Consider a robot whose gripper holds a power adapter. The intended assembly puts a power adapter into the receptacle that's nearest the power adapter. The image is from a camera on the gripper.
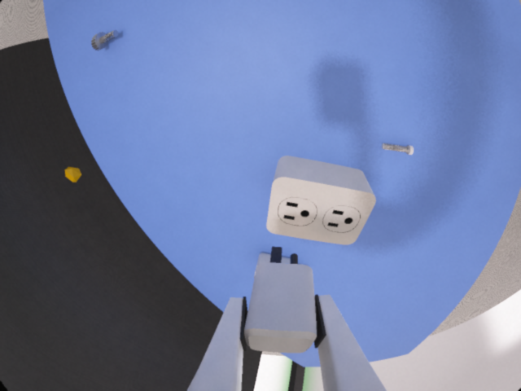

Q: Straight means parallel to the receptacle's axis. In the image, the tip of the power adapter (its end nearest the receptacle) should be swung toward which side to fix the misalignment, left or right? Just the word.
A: right
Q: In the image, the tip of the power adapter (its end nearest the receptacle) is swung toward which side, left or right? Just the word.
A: left
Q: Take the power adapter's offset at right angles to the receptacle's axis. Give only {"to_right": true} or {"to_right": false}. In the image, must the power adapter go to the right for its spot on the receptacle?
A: {"to_right": true}
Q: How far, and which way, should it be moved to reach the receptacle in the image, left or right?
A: 5.8 mm right
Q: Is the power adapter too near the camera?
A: No
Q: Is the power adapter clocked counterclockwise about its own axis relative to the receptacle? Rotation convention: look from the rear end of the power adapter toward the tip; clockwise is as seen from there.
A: yes
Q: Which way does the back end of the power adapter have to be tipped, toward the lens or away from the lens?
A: Away from the lens
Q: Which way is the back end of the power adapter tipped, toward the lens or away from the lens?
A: Toward the lens
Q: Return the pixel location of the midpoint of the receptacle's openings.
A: (297,212)
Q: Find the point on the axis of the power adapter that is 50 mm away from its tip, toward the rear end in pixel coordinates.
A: (280,328)
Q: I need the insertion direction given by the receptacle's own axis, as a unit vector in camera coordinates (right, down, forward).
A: [0.17, -0.55, 0.82]
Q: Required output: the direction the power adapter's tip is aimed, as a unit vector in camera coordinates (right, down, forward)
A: [0.11, -0.45, 0.89]
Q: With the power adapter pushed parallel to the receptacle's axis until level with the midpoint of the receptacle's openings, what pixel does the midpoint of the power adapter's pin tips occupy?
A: (289,216)
